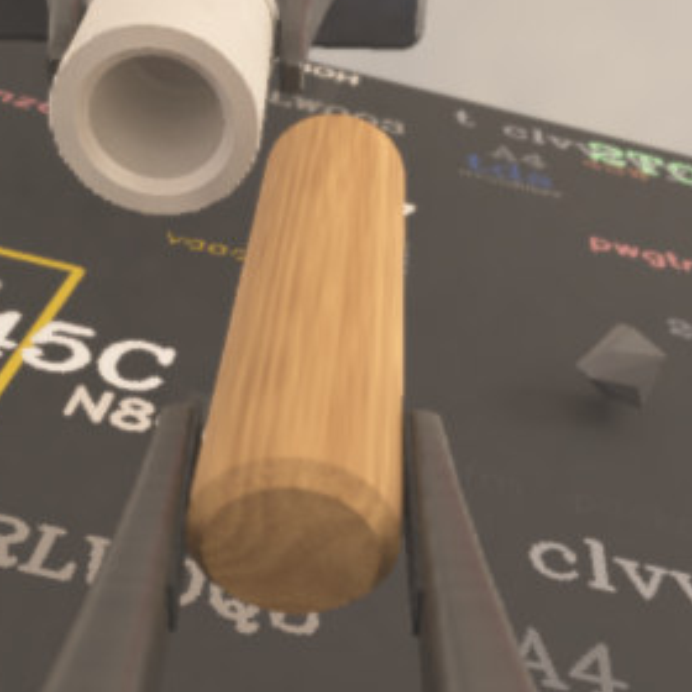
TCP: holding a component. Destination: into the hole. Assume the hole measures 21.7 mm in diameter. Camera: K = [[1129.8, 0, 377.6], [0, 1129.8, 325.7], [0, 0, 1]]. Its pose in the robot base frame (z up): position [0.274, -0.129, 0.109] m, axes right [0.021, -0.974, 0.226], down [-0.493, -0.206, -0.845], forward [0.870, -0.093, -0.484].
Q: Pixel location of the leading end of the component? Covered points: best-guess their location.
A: (335, 172)
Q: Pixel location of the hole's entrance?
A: (155, 124)
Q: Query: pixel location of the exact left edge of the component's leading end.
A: (281, 162)
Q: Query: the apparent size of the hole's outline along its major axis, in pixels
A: 139 px
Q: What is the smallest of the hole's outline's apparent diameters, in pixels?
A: 121 px
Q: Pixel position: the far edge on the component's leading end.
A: (326, 219)
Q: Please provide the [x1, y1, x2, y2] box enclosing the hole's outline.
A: [86, 60, 223, 184]
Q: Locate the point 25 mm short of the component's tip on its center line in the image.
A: (326, 254)
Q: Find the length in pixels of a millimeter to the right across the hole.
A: 6.4
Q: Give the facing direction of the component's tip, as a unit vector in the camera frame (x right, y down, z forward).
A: [0.02, -0.57, 0.82]
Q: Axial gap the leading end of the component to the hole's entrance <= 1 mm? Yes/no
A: No
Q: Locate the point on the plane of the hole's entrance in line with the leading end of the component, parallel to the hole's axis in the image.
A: (335, 147)
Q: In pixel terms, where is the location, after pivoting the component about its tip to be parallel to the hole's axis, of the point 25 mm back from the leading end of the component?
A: (336, 256)
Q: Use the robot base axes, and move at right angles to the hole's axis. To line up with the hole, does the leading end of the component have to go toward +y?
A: Yes
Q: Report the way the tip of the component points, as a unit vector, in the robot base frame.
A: [1.00, 0.02, 0.09]
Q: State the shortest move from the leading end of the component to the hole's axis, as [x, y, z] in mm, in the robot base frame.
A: [-2.0, 28.9, -2.2]
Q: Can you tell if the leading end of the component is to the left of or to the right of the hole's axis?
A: Right
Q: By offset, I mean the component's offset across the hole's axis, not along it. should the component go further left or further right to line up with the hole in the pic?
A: further left
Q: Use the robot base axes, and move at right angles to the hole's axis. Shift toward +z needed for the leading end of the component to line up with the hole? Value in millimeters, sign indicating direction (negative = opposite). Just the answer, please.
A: -2.2
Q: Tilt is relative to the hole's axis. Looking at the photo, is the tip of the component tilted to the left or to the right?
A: To the right.
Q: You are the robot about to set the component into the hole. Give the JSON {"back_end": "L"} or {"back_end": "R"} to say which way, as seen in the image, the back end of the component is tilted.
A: {"back_end": "L"}
